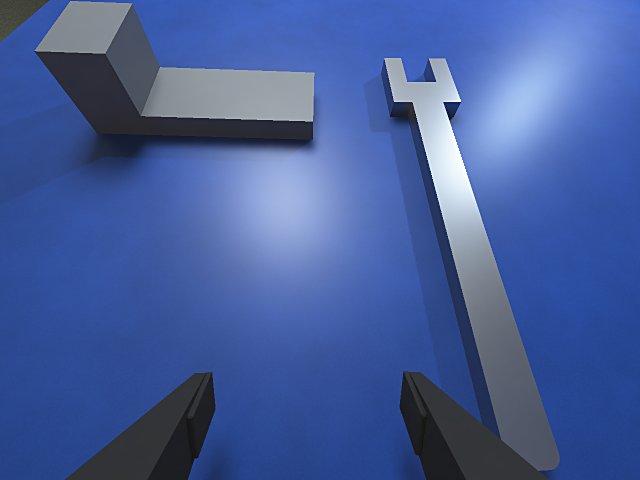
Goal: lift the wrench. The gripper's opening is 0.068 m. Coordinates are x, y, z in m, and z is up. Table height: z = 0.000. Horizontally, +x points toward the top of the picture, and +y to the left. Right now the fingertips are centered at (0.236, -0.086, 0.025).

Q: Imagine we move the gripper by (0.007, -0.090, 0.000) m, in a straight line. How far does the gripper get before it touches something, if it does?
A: All the way

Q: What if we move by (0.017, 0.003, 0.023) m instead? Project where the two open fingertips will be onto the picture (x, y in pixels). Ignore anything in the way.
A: (195, 327) and (405, 327)
